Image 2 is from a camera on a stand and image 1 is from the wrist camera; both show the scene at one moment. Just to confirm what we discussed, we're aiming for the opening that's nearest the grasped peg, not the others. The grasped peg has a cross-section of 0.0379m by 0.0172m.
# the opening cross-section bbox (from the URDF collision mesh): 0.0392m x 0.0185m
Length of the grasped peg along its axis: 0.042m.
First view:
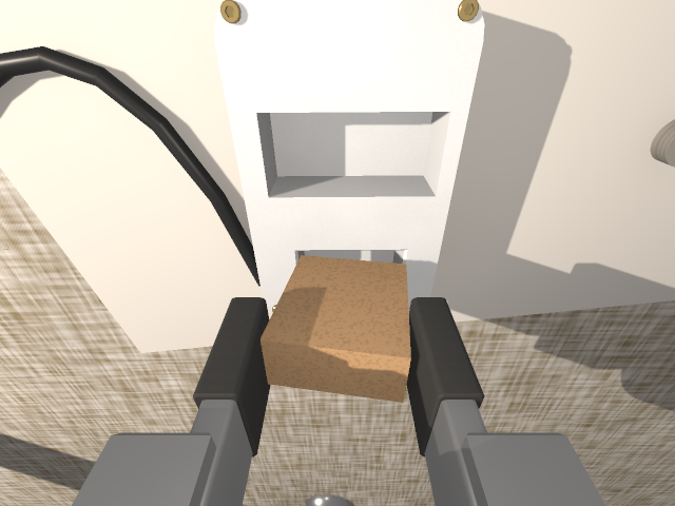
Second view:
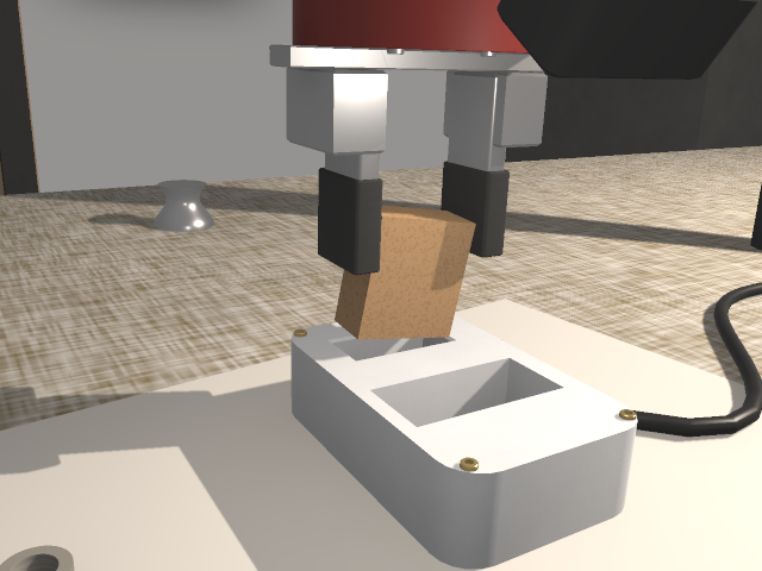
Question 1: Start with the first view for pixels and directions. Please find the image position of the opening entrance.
(350, 272)
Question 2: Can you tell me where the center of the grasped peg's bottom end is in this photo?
(352, 279)
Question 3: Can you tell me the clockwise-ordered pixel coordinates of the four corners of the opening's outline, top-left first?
(297, 252), (404, 251), (399, 290), (301, 290)
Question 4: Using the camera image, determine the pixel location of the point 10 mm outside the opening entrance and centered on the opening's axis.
(351, 289)
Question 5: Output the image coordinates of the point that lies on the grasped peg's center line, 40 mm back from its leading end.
(334, 365)
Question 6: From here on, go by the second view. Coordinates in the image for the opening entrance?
(392, 340)
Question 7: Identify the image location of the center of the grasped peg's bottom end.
(392, 328)
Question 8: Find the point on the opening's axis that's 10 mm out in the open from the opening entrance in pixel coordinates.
(393, 313)
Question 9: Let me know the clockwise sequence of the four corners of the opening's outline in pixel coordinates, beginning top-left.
(331, 340), (423, 323), (452, 339), (357, 359)
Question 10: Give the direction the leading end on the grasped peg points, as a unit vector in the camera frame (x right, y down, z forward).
[-0.19, 0.94, 0.28]
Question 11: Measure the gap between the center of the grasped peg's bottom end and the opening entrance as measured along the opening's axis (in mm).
4.4 mm
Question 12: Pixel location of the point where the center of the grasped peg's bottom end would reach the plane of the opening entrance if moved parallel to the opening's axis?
(392, 340)
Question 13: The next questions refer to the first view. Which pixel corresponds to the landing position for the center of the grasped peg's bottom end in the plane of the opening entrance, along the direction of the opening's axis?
(351, 271)
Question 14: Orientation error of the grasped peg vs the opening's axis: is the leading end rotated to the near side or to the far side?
Far side
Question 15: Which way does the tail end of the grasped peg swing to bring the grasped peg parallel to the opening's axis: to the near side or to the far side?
Far side
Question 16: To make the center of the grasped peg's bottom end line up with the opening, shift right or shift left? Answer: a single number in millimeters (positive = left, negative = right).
+0.4
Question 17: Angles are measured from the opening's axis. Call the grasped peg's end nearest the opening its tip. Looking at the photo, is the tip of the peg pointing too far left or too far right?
It's pointing too far right.
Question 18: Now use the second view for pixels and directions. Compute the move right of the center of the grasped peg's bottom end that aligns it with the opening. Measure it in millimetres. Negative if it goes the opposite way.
+0.2
